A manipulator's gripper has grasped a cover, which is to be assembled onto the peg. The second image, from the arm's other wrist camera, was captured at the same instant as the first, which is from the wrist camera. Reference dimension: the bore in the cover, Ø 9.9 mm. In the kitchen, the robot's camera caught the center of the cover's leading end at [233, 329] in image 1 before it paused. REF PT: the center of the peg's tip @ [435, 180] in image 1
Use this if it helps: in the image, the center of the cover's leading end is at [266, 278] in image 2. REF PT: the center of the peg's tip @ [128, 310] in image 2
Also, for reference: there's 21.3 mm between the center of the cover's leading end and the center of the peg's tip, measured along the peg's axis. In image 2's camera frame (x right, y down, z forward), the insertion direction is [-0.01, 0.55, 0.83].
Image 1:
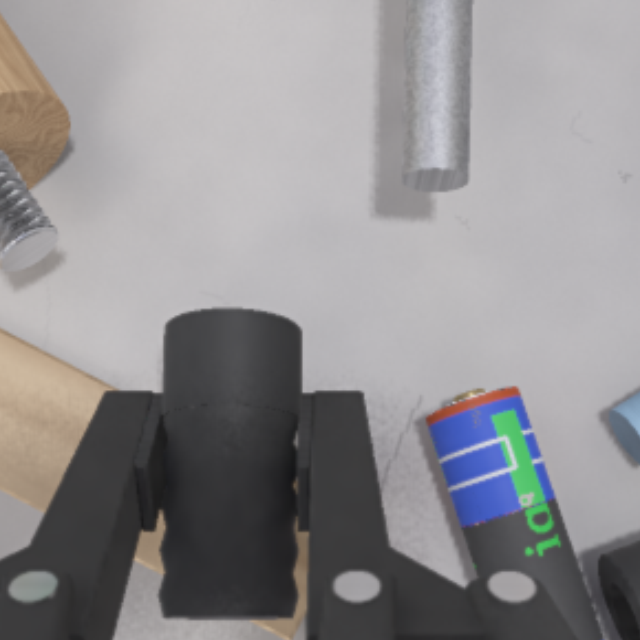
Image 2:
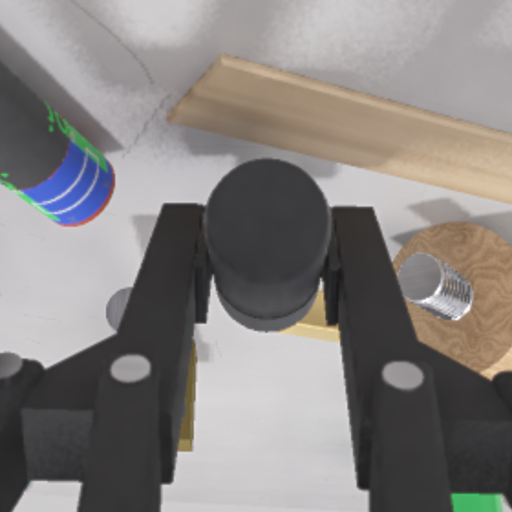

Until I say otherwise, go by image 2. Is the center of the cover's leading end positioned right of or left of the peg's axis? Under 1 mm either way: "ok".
right

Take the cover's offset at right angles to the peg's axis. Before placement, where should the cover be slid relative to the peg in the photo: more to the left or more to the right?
It should be slid more to the left.

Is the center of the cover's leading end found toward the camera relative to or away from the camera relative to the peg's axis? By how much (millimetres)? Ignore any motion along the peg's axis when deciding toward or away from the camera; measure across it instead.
toward, 4.3 mm

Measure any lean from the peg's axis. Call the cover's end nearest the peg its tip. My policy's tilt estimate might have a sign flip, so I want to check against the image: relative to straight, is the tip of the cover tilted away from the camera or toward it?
The tip is tilted away from the camera.

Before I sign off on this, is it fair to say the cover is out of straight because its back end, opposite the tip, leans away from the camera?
No

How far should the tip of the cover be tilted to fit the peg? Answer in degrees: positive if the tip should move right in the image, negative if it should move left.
-3°

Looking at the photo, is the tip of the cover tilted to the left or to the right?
To the right.
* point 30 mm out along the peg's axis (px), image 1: [429, 398]
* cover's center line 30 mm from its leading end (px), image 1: [229, 551]
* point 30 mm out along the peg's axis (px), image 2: [111, 259]
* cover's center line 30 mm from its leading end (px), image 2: [267, 232]
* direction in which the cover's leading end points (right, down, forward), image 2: [0.03, 0.47, 0.88]
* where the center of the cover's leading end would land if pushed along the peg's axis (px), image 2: [263, 312]
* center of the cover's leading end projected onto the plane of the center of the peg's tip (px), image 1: [239, 175]
